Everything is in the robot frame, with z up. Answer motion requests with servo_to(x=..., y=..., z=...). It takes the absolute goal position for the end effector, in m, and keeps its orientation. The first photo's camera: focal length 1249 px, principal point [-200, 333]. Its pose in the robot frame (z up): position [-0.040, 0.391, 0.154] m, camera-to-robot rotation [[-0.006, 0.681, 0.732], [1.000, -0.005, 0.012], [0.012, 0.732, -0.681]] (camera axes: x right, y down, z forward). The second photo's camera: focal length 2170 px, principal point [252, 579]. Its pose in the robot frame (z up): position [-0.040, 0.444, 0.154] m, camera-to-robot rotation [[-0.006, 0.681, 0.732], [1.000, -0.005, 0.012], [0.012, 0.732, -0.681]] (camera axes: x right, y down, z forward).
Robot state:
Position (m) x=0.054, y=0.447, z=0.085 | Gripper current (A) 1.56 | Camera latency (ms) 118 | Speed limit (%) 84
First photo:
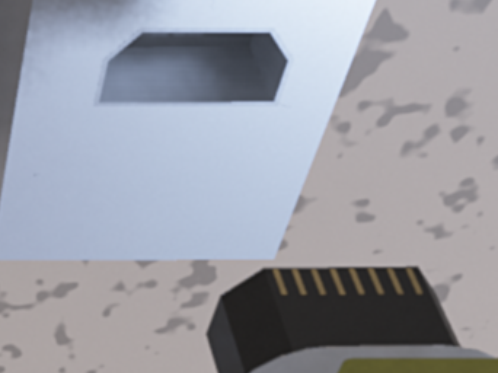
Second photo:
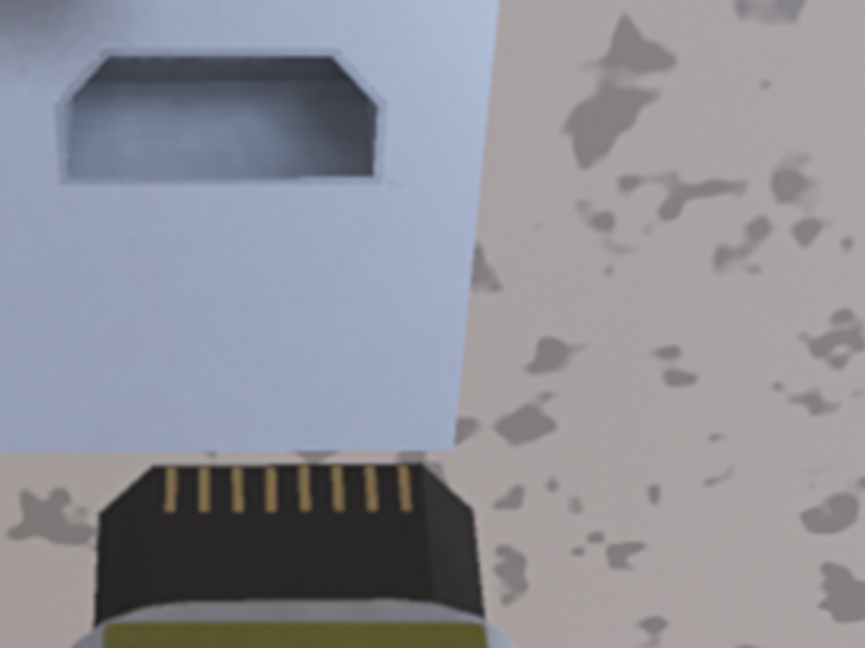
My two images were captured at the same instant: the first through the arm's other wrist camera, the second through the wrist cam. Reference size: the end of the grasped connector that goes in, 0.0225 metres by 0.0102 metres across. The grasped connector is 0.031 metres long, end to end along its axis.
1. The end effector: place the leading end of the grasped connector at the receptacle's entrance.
servo_to(x=0.054, y=0.443, z=0.043)
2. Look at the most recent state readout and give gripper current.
1.56 A
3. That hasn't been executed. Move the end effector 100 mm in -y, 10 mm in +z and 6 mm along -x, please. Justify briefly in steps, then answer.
Now at x=0.054, y=0.447, z=0.085
Move by x=-0.006, y=-0.100, z=0.010
x: 0.054 - 0.006 = 0.048
y: 0.447 - 0.100 = 0.347
z: 0.085 + 0.010 = 0.095
=> servo_to(x=0.048, y=0.347, z=0.095)
